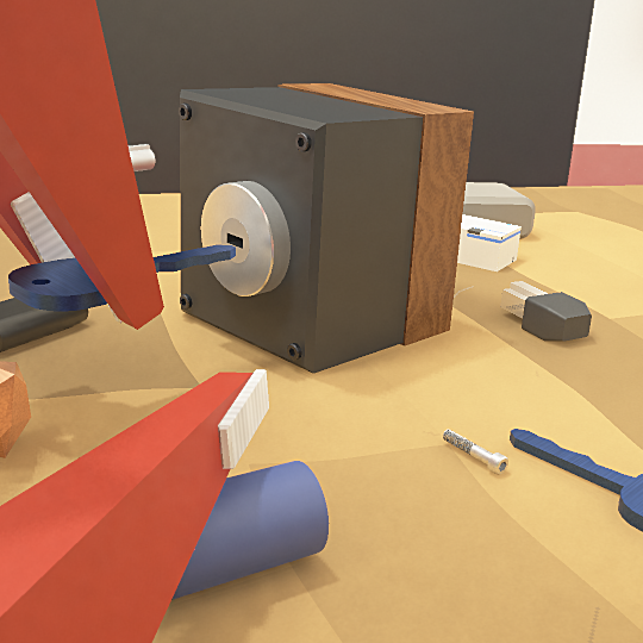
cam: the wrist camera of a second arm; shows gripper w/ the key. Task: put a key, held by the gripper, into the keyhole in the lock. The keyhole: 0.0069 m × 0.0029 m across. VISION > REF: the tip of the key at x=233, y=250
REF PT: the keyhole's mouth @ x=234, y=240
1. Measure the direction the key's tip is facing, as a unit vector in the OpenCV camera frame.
[0.66, -0.23, 0.72]
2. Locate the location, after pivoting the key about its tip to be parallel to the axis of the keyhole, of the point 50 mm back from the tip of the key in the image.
x=56, y=284
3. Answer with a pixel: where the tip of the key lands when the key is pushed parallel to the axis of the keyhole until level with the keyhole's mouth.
x=251, y=247
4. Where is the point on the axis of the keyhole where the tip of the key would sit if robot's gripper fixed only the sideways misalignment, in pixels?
x=216, y=244
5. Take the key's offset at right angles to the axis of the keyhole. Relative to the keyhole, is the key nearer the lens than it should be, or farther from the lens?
Nearer
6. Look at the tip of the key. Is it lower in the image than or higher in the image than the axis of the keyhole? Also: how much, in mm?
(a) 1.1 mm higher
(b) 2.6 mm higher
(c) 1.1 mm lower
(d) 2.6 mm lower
d
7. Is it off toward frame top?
No
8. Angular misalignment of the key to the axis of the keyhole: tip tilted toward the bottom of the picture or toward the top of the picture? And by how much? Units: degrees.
Up, 1 degree
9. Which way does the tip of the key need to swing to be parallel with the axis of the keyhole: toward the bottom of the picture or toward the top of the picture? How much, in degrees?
Down, 1 degree
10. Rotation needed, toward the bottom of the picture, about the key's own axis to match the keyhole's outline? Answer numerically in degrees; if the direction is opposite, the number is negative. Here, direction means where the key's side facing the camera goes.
0
